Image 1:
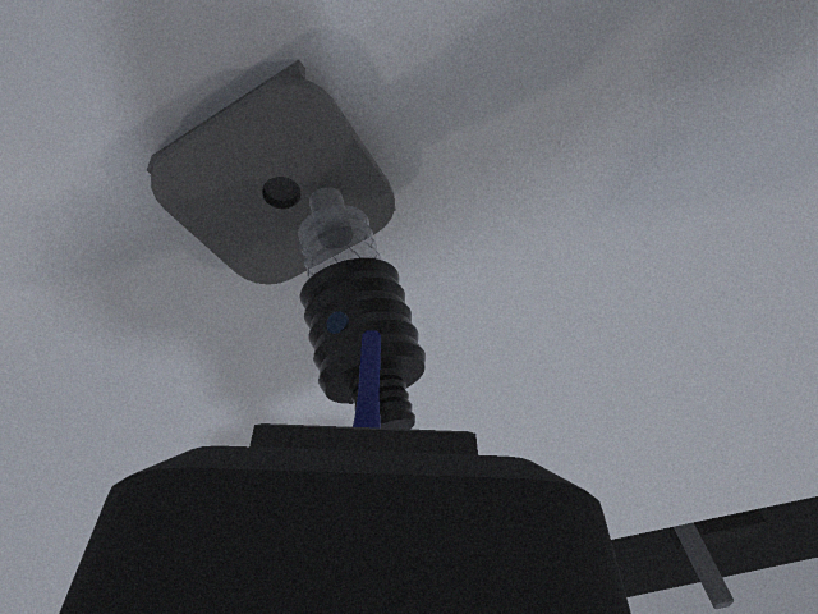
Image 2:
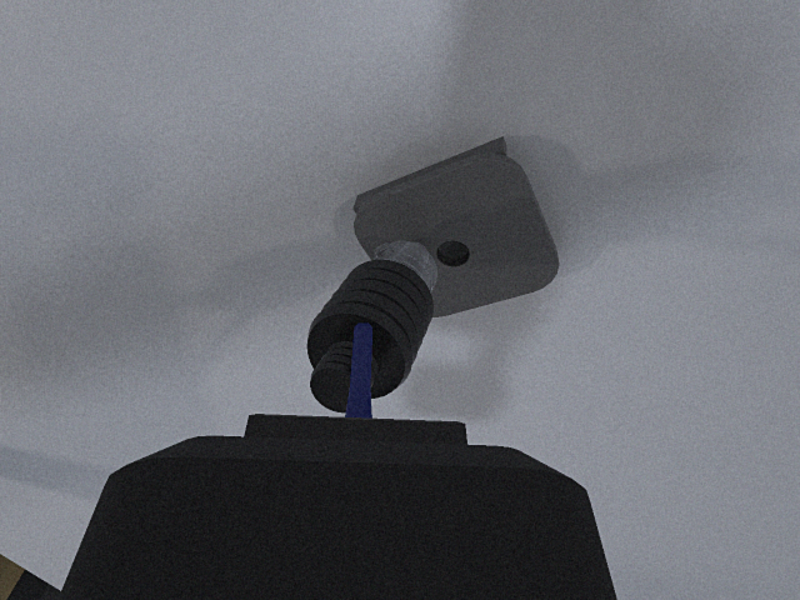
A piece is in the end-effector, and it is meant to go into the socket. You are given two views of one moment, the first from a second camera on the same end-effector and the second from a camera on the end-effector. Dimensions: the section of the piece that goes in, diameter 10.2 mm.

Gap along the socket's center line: 3 mm
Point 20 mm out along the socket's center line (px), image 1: (280, 232)
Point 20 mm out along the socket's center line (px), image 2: (449, 292)
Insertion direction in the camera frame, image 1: [-0.15, -0.70, 0.70]
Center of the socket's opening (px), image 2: (453, 254)
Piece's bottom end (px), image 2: (414, 254)
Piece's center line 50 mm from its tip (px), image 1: (363, 337)
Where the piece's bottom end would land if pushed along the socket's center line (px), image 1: (325, 192)
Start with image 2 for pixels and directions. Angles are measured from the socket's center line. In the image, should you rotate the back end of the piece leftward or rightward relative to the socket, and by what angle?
Rightward, 9°
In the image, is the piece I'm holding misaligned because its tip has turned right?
Yes
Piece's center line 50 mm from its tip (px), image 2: (370, 330)
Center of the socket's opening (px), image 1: (281, 193)
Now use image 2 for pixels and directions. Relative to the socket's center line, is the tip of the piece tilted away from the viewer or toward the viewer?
Away
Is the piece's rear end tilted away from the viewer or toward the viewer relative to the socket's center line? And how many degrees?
Toward, 13 degrees
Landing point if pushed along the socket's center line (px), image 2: (415, 248)
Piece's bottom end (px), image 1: (325, 198)
